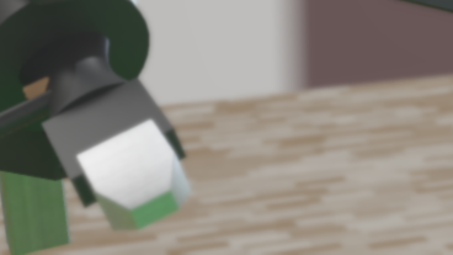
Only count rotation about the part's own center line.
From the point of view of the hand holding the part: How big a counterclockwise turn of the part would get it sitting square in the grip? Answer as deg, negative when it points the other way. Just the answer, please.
+16
